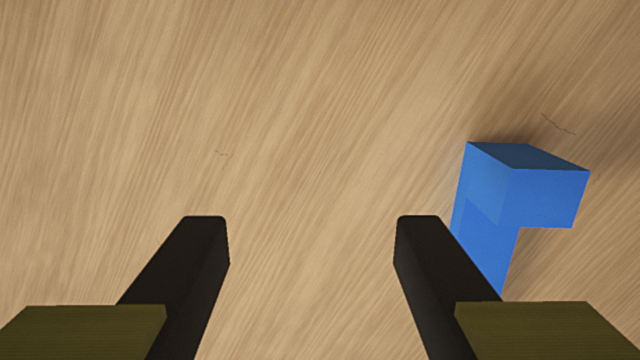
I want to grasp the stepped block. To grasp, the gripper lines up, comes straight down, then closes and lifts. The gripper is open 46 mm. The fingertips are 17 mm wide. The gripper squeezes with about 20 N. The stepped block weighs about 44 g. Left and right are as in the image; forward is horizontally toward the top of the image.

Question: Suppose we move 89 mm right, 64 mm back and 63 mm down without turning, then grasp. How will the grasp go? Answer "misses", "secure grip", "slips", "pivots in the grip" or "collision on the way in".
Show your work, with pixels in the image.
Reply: Open fingertips: (439, 281) and (525, 280)
Their height above the table: 7 mm
Way in: clear.
The fingers overlap it by 4 mm from their tips.
Width at the pads: 29 mm
Once gripped, the pads press on it head-on.
Weight: about 44 g
Center of mass: (495, 218), 40 mm horizontally from the middle of where it's gripped
The pads can hold that.
Answer: secure grip

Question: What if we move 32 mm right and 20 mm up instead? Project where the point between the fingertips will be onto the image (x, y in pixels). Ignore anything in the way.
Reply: (454, 285)

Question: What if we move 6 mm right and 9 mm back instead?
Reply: (331, 267)
